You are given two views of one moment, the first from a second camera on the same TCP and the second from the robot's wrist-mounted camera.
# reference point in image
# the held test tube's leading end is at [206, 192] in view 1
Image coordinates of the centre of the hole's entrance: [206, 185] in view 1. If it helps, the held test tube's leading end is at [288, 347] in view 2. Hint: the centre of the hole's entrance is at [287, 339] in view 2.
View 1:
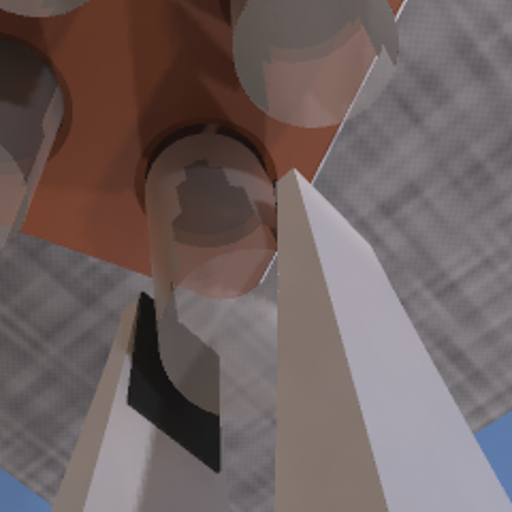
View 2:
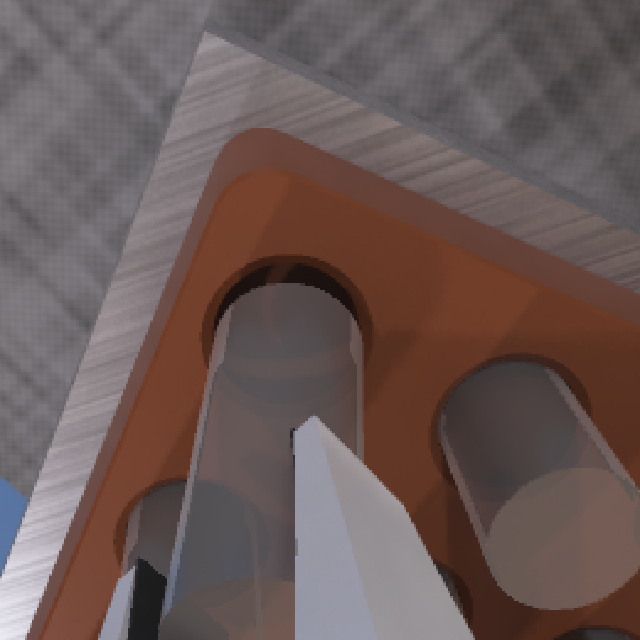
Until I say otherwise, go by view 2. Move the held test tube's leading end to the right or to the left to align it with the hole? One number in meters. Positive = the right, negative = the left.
0.0000
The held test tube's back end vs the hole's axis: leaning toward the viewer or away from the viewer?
Away
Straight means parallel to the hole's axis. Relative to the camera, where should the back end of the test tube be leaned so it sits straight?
Toward the camera
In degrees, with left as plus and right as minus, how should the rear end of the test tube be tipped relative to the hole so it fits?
-7°
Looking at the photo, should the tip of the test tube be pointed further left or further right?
It should be pointed further left.
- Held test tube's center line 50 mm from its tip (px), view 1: [234, 281]
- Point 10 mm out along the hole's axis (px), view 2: [290, 361]
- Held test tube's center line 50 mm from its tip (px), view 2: [270, 542]
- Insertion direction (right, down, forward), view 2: [-0.04, -0.51, 0.86]
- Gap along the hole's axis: 0.0036 m
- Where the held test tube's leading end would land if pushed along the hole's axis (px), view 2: [287, 339]
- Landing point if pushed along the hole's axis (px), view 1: [206, 185]
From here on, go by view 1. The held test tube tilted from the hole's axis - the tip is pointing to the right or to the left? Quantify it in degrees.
Left, 5°
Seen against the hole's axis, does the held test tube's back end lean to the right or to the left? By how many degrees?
Right, 5°
